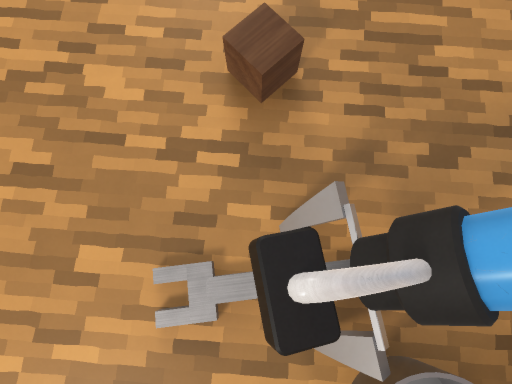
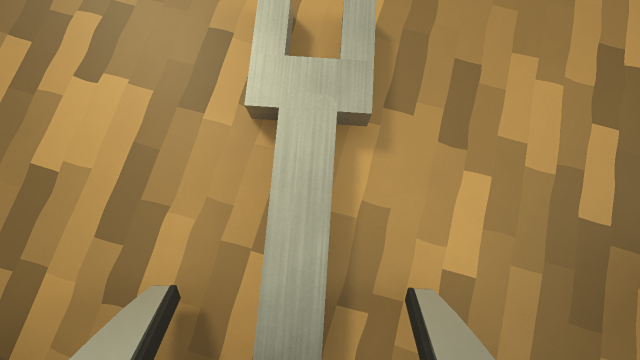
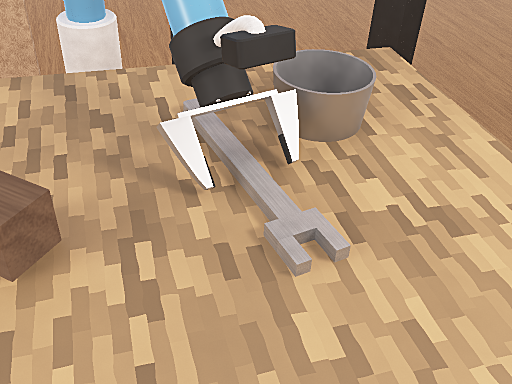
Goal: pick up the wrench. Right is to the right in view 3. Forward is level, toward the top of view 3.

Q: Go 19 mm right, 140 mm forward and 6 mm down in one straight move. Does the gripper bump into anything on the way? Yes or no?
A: Yes
